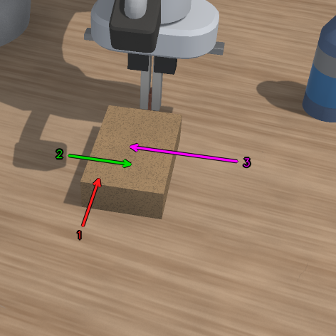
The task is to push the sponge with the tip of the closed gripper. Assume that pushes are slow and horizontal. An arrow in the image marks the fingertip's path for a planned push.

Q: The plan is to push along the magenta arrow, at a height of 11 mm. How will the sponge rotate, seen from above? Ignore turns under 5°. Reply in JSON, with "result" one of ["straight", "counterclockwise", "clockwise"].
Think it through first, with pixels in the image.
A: The push goes from (236, 161) to (131, 146).
In the image, it goes mostly left.
The center of mass is at (133, 159).
The push's line passes above the center of mass.
Pushing left, above the center of mass, turns it counterclockwise.
Answer: {"result": "counterclockwise"}
